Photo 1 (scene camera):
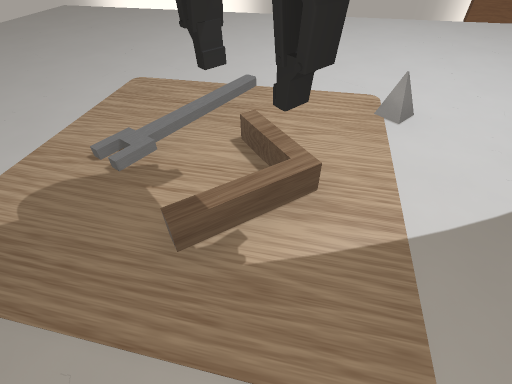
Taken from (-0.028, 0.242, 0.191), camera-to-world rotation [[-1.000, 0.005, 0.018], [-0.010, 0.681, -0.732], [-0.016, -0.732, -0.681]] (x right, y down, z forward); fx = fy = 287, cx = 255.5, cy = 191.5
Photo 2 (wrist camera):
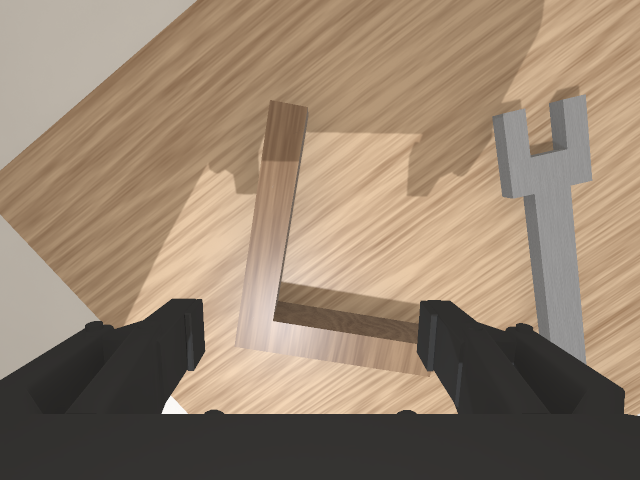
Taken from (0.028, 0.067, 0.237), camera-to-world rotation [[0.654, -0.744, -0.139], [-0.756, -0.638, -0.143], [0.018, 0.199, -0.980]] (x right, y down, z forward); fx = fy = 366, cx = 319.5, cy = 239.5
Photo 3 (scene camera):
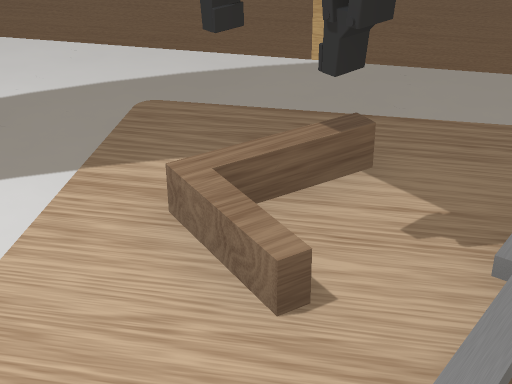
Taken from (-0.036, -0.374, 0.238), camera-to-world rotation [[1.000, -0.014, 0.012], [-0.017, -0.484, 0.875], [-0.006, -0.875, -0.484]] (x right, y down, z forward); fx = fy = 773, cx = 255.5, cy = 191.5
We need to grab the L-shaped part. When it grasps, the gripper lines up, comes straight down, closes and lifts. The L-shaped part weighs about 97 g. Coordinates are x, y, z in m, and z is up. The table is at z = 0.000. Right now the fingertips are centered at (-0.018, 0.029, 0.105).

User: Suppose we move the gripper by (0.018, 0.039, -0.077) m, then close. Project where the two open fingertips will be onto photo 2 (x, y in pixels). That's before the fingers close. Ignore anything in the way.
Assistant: (208, 201) and (352, 203)

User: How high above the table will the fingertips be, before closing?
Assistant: 0.028 m

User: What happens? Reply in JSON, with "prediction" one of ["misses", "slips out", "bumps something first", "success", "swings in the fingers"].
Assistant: {"prediction": "success"}

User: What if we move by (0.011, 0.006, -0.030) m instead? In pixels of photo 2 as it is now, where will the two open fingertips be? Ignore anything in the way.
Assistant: (227, 272) and (406, 274)
